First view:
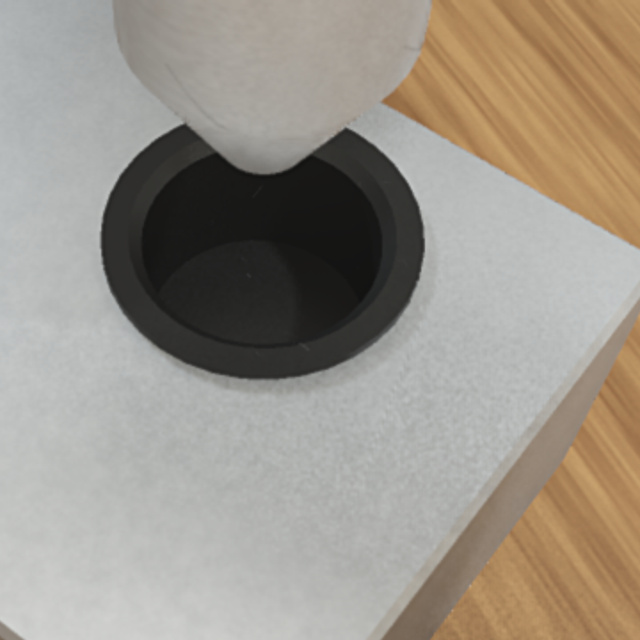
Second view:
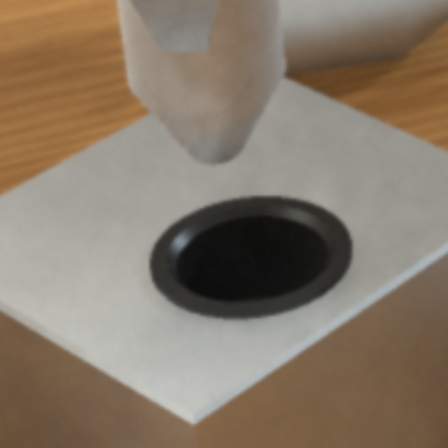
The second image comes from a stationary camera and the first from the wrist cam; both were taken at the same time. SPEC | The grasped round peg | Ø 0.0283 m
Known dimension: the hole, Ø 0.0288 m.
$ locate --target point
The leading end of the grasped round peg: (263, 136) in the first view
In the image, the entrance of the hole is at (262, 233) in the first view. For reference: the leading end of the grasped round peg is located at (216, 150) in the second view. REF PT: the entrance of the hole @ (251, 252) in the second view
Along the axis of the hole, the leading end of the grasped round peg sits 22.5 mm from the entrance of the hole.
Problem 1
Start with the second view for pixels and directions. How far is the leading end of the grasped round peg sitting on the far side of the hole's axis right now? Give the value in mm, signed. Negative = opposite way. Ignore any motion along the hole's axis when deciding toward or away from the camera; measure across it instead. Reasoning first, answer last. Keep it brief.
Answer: The second view: tip at (216, 150), hole at (251, 252)
The first view: tip at (263, 136), hole at (262, 233)
Let g be the gap along the axis, d the offset away from the second view's camera, and s the offset to the right in the second view
s ≈ -4.3 mm
In the second view it looks 19.4 mm out along the axis: 0.82 g + 0.57 d = 19.4
In the first view it looks -0.4 mm across the axis (right is positive): -0.96 d - 0.28 s = -0.4
Solving: g = 22.5 mm, d = 1.7 mm
Answer: 1.7
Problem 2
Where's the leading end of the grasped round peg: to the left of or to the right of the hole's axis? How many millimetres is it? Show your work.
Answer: Tip at (216, 150), hole at (251, 252)
Gap along the axis ≈ 22.5 mm
Pushed straight in, it lands at (227, 250)
Its miss has a component of 23.0 px to the left
Scale that way ≈ 5.33 px/mm
Offset = 23.0 / 5.33 = 4.3 mm
Answer: Left, 4.3 mm
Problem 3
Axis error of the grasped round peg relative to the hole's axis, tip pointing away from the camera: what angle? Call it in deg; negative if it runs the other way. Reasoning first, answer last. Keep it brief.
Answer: Tip at (216, 150)
20 mm back along its center line: (205, 57)
If it were straight, that would be at (205, 57)
The difference has a component of 0.0 px nearer to the camera
At about 2.77 px/mm, that's 0.0 / 2.77 = 0.0 mm
Its rear end leans asin(0.0 / 20) = 0° that way
Answer: 0
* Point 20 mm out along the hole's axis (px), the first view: (268, 118)
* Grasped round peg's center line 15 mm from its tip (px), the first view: (268, 27)
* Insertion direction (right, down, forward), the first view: [0.02, 0.44, 0.90]
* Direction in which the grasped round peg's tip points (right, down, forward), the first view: [0.02, 0.44, 0.90]
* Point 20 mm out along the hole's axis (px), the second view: (241, 164)
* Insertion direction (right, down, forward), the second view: [0.02, 0.86, 0.51]
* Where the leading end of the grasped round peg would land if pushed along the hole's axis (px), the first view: (257, 265)
